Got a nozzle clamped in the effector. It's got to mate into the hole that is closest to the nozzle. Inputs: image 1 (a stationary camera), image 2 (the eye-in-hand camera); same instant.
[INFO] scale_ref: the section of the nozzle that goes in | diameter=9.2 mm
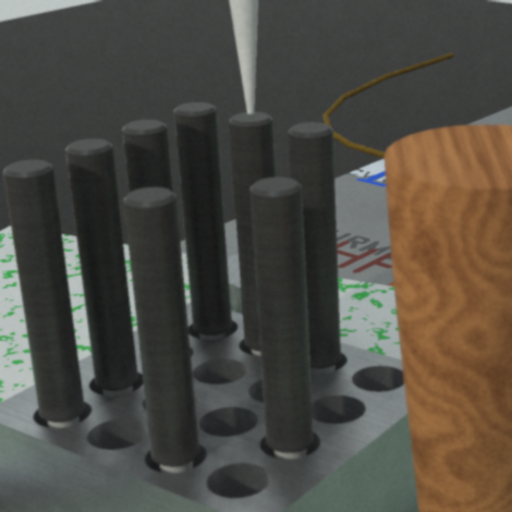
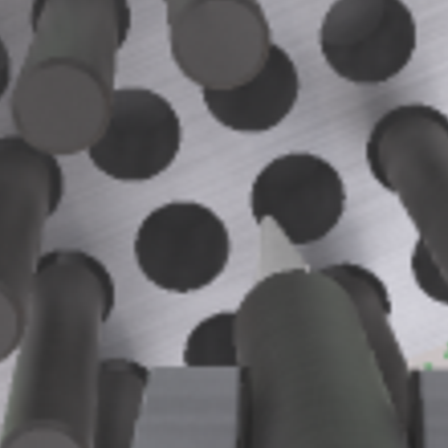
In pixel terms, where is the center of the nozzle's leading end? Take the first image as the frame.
[250, 113]
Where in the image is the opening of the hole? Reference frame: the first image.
[276, 389]
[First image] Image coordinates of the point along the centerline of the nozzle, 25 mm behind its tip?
[245, 19]
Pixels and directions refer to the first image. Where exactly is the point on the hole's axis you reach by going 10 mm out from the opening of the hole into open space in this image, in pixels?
[274, 359]
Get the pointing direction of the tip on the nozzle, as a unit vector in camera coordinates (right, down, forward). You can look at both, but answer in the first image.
[0.02, 0.91, 0.41]
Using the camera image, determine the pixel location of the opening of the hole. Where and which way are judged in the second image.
[250, 85]
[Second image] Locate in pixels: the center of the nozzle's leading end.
[267, 223]
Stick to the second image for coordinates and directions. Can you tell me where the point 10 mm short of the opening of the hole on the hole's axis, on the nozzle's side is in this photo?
[254, 97]
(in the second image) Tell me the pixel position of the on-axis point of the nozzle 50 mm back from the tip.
[304, 362]
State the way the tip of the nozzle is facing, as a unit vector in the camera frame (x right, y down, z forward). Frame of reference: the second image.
[-0.09, -0.23, 0.97]
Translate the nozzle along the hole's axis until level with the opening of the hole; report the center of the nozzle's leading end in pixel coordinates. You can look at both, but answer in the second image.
[232, 92]
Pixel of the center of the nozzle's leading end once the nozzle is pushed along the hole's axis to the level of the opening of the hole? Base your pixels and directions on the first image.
[268, 386]
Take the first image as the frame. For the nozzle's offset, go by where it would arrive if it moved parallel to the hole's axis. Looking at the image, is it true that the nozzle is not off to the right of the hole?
Yes
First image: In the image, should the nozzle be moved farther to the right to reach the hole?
Yes
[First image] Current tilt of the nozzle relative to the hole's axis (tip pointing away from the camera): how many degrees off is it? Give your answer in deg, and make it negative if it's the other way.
0.0
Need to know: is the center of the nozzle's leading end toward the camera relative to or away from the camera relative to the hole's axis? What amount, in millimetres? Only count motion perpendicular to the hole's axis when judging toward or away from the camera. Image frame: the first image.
away, 2.1 mm
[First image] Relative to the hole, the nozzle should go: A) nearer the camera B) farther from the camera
A
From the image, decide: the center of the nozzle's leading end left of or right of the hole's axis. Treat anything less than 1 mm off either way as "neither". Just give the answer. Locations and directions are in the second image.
left
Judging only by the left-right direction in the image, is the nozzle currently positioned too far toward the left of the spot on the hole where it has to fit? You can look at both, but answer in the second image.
Yes
